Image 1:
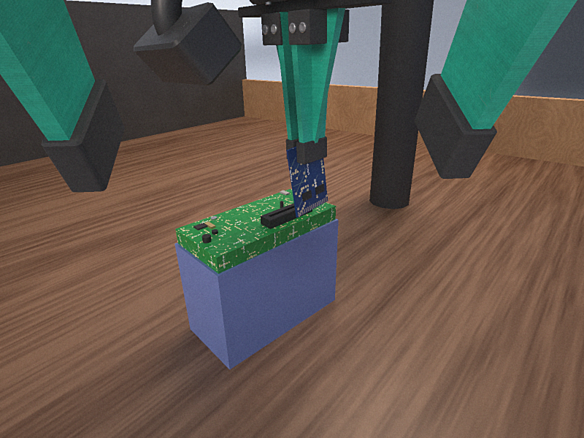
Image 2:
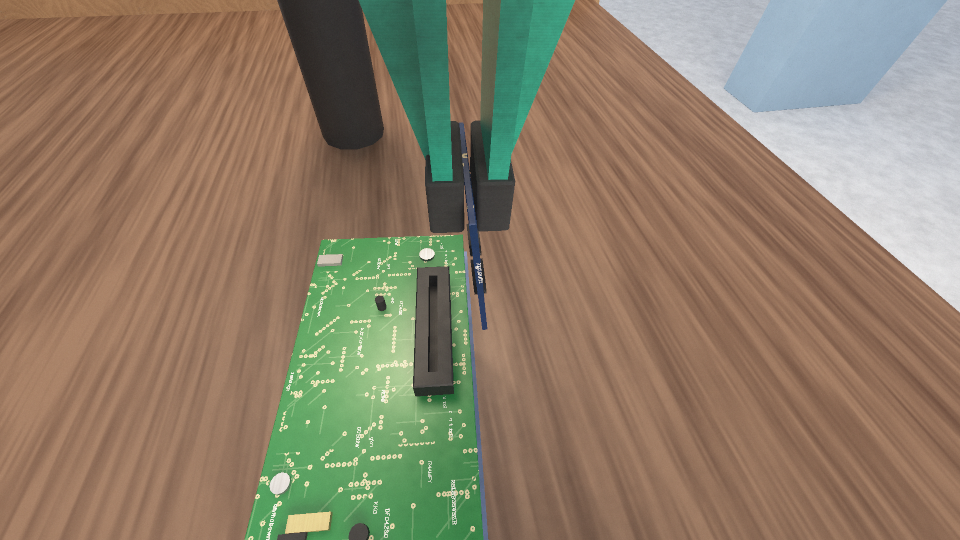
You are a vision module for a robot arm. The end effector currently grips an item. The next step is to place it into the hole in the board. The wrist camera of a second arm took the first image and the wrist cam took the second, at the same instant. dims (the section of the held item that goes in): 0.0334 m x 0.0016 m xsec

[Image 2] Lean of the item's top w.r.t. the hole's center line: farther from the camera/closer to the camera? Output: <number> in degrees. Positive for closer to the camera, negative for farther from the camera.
+5
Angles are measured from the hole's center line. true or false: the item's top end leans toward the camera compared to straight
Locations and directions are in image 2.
true
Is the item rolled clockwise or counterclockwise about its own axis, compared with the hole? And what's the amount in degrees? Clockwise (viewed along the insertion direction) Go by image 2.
1° counterclockwise
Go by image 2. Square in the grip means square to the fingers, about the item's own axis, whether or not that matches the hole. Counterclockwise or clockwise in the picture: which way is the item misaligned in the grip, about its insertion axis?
counterclockwise
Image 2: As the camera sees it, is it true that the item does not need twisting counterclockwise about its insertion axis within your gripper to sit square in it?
Yes
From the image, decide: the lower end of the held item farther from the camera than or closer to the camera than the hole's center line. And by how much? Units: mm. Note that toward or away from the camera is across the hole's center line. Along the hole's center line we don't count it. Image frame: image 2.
11.8 mm farther
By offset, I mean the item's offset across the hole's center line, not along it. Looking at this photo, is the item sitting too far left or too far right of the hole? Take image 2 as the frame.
It's sitting too far right.
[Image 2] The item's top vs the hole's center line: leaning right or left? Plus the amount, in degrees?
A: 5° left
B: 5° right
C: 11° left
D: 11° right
A
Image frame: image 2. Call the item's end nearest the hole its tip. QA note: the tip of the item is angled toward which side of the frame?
Right
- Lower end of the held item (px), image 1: [312, 208]
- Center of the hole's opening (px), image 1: [287, 209]
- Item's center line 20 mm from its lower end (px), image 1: [309, 183]
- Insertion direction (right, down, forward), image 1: [0.02, 0.90, 0.44]
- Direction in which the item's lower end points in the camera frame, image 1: [0.14, 0.89, 0.43]
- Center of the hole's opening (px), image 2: [433, 319]
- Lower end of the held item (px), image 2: [479, 284]
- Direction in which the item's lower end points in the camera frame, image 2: [0.06, 0.55, 0.83]
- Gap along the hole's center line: 1.5 mm
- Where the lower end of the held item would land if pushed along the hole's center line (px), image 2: [479, 286]
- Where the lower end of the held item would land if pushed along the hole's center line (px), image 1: [312, 210]
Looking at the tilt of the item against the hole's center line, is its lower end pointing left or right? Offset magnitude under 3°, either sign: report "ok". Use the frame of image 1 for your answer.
Right
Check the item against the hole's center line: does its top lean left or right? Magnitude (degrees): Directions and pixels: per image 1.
7° left
